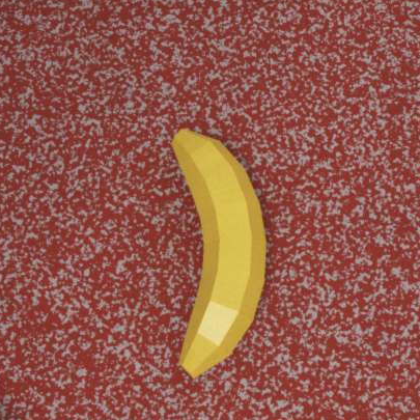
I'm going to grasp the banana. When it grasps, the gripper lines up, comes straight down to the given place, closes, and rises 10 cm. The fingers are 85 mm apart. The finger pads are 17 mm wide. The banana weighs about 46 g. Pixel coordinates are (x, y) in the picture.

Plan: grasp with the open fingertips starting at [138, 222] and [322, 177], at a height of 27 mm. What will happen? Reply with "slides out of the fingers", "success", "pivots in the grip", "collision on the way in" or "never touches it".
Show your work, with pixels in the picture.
Way in: clear.
Between the pads: nothing. They close 3 mm short of it.
Answer: never touches it
